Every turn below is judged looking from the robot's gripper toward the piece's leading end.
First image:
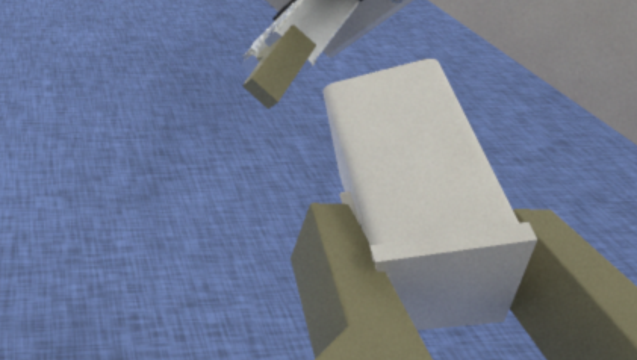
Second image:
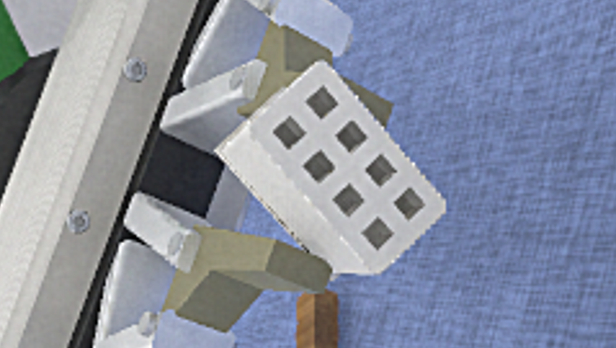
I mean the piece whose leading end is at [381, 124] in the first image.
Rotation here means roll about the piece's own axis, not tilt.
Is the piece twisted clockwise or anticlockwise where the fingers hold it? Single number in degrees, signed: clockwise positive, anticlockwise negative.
-26.6
